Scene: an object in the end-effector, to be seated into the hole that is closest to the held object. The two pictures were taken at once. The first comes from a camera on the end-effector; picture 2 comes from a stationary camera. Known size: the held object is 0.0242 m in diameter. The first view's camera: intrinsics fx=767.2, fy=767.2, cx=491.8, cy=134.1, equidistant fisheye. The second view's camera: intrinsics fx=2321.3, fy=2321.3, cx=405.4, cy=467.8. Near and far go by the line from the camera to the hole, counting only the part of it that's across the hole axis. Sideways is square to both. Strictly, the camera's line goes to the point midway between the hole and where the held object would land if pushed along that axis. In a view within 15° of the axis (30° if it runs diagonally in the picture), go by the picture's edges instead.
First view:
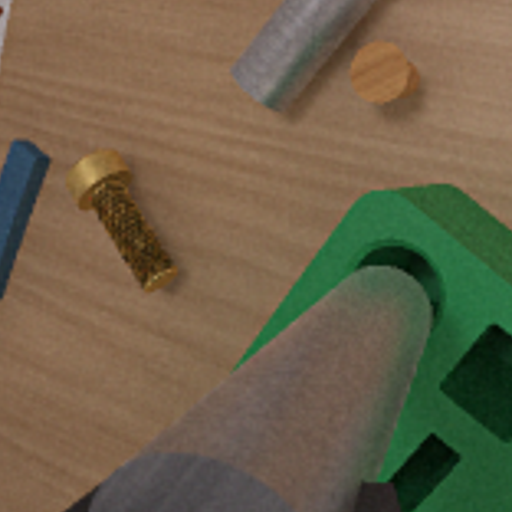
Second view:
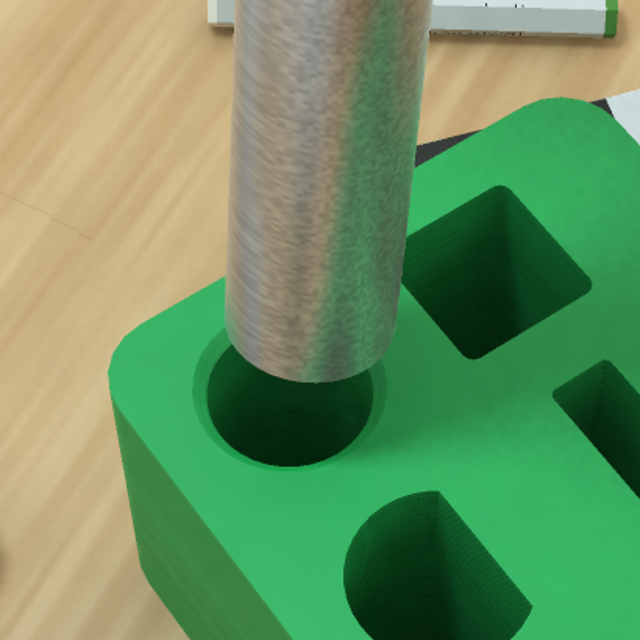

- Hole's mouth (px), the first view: [392, 293]
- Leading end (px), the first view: [381, 315]
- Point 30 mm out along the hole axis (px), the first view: [347, 315]
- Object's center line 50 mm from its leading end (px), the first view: [340, 374]
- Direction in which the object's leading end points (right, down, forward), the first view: [0.00, 0.03, 1.00]
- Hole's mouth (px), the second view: [289, 387]
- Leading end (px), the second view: [310, 319]
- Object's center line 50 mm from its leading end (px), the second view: [330, 40]
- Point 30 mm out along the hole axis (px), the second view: [284, 272]
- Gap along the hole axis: 0.0156 m
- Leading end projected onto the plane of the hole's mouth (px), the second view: [311, 376]
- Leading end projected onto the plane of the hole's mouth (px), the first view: [401, 303]

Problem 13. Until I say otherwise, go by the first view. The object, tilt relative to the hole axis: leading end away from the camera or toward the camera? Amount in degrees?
Away, 10.2 deg

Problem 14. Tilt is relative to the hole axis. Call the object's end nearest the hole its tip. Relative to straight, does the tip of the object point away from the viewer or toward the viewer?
away

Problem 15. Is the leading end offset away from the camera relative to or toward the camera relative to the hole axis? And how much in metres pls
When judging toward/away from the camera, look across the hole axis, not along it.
Toward, 0.0010 m

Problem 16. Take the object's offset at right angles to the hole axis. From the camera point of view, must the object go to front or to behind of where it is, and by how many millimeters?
To behind, 1.0 mm

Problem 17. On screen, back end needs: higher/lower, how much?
Higher, 6.0°
